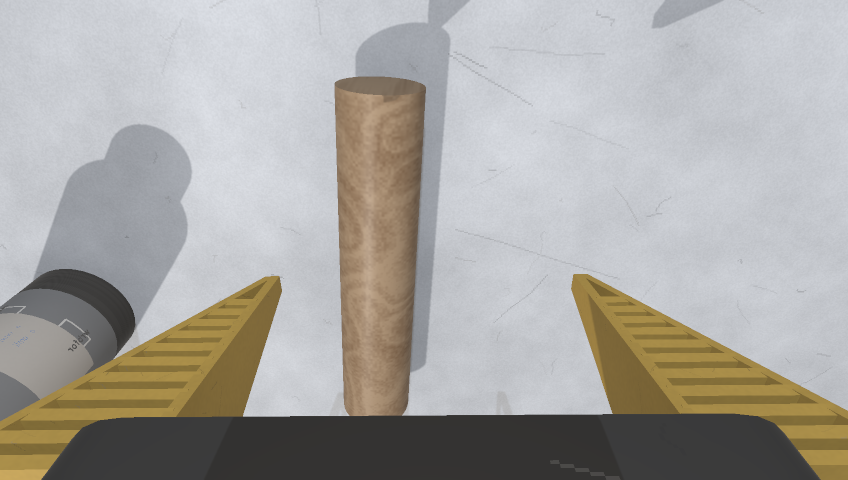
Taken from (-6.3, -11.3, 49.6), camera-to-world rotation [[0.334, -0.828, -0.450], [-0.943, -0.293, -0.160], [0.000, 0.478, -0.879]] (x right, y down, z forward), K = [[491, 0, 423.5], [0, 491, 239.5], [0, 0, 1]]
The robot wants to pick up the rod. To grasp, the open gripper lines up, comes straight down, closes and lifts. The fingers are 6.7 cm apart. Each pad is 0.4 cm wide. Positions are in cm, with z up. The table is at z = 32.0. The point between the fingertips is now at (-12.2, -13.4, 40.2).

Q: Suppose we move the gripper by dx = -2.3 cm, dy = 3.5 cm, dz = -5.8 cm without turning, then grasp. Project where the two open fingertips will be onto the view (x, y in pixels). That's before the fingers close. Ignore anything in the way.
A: (208, 214) and (403, 212)

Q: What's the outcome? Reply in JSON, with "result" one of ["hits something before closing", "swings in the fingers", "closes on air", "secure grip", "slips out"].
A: {"result": "hits something before closing"}

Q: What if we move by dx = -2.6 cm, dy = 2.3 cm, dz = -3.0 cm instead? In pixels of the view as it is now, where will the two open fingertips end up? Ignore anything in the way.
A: (213, 274) and (436, 273)

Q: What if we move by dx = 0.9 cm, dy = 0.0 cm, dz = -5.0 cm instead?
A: (327, 172) and (542, 170)

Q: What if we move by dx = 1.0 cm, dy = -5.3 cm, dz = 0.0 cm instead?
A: (508, 312) and (790, 310)

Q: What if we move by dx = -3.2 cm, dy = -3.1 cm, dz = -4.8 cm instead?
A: (384, 303) and (572, 302)
